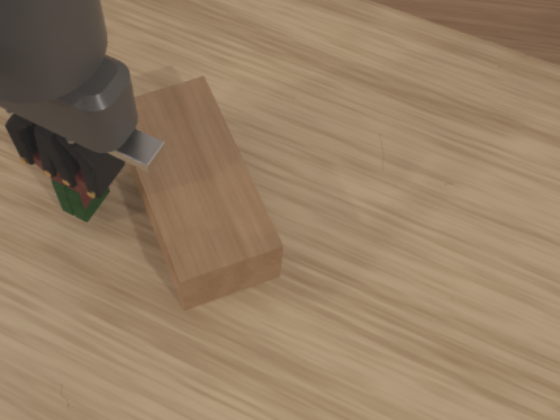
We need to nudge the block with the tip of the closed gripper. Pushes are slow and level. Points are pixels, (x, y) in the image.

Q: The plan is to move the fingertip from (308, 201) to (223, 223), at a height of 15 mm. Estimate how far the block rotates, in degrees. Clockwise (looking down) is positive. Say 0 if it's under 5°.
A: 24
